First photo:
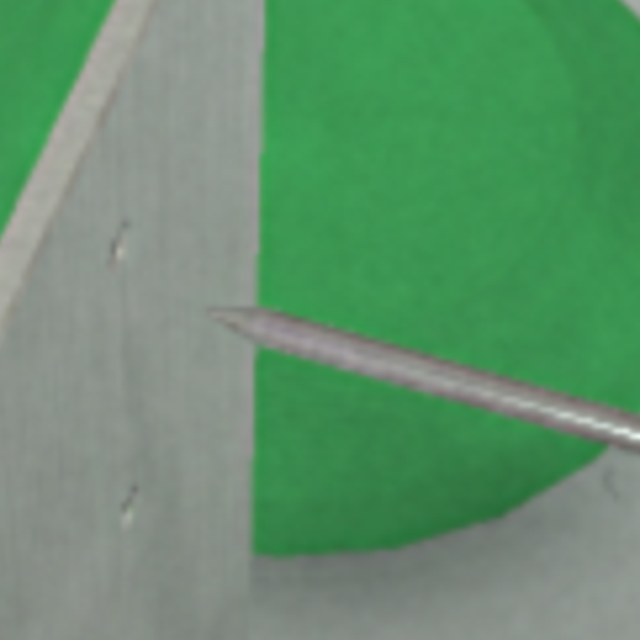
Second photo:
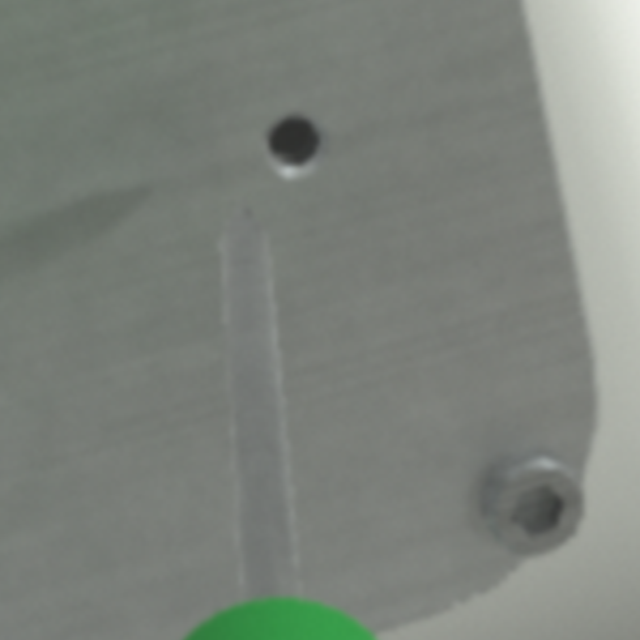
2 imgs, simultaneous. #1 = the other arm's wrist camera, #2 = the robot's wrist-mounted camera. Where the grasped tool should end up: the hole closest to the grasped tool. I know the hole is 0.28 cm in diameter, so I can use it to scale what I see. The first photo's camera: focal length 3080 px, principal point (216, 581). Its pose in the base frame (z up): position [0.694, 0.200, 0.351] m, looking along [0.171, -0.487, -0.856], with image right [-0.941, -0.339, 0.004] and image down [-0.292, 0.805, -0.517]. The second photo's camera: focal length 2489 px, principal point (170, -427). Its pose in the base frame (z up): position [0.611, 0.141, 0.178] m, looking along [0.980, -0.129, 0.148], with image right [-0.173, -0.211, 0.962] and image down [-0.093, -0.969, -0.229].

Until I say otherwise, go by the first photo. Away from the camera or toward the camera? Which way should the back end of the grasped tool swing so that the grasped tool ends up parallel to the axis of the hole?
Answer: Toward
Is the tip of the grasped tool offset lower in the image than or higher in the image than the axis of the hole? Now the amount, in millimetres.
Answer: Lower, 2.4 mm
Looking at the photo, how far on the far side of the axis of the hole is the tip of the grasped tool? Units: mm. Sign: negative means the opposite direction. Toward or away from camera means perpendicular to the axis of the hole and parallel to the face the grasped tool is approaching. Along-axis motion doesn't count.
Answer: 3.6
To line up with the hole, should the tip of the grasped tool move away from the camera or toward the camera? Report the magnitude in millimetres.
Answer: Toward, 3.6 mm
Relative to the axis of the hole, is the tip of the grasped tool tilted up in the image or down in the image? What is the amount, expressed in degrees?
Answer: 0°
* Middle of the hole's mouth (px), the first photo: (119, 246)
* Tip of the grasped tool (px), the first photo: (206, 310)
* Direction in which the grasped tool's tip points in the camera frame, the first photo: [-0.96, -0.27, -0.07]
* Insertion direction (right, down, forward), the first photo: [-0.94, -0.28, 0.17]
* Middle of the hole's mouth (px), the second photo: (296, 144)
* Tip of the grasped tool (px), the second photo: (241, 205)
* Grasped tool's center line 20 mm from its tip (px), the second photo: (259, 441)
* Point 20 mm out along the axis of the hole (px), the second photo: (393, 287)
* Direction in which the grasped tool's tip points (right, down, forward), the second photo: [-0.01, -0.27, 0.96]
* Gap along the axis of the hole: 5.7 mm
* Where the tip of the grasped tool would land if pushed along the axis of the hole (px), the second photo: (220, 167)
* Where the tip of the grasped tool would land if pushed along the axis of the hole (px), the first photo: (121, 286)
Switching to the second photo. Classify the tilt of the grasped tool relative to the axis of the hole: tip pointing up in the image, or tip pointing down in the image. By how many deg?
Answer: Up, 10°
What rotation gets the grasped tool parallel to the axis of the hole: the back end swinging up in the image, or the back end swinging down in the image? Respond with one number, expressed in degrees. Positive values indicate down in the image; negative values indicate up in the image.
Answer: -10
